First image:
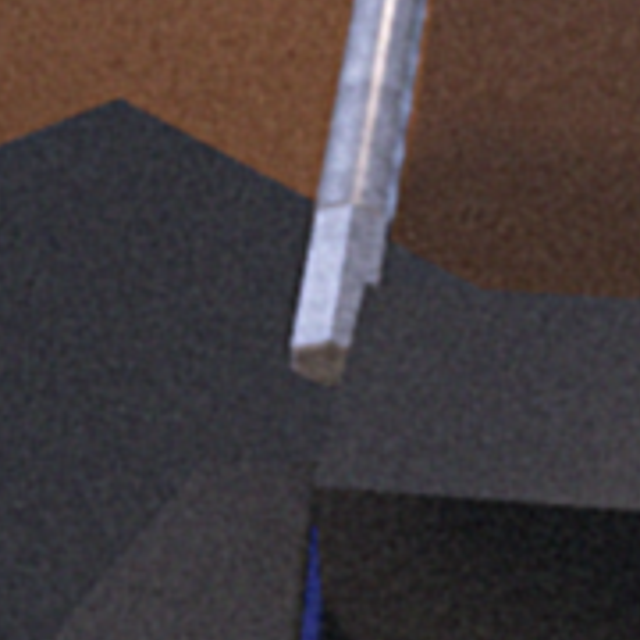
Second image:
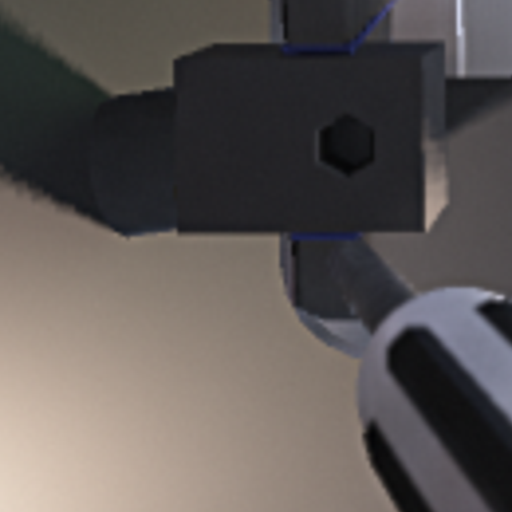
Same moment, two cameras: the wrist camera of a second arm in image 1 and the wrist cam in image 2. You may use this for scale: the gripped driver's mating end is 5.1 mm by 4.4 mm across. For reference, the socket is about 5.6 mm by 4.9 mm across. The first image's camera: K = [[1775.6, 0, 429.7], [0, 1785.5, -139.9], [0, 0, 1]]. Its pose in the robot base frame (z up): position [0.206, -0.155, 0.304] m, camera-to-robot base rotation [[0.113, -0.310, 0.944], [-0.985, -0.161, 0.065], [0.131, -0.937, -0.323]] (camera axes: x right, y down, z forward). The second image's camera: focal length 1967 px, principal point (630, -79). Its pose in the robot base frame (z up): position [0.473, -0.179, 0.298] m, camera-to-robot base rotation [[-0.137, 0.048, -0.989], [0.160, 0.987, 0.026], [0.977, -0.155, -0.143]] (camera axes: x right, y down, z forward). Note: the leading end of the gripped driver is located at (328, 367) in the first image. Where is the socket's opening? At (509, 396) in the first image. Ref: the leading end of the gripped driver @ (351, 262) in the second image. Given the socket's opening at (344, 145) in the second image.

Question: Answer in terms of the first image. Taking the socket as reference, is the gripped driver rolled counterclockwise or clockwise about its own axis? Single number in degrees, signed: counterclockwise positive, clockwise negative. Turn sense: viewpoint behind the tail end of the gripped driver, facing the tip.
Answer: -23
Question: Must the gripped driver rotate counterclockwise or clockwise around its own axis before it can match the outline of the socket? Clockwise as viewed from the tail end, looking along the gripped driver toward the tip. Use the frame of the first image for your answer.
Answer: counterclockwise
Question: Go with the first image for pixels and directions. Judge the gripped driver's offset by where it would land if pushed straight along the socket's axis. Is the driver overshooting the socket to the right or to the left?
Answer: left
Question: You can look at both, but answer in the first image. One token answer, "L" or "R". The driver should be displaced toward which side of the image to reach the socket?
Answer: R
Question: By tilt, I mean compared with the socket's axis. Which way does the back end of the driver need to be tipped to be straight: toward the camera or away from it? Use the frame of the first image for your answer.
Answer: The back end needs to be tipped away from the camera.
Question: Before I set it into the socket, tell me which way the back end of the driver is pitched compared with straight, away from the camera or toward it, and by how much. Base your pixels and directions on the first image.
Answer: Toward the camera by 19°
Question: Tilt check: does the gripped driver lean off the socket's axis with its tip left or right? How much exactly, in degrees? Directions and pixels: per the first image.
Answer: 3 degrees right
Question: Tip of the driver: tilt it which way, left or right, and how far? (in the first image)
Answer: 3° to the left
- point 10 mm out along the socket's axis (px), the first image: (523, 289)
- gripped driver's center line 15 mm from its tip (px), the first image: (362, 162)
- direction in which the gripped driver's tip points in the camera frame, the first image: [-0.11, 0.68, -0.72]
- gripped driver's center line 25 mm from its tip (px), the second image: (400, 321)
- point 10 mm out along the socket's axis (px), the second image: (324, 162)
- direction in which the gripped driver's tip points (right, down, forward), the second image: [-0.30, -0.02, 0.95]
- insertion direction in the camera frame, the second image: [0.03, -0.03, 1.00]
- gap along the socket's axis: 0.9 mm
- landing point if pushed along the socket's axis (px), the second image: (352, 260)
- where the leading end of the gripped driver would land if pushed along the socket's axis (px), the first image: (325, 376)
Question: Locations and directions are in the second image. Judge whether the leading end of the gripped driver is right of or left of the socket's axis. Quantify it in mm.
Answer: 0.7 mm right
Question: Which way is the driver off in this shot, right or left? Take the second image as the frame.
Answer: It's off to the right.
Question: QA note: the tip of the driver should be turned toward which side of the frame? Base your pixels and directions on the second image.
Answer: Right
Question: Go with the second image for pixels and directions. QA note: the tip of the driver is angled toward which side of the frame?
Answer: Left
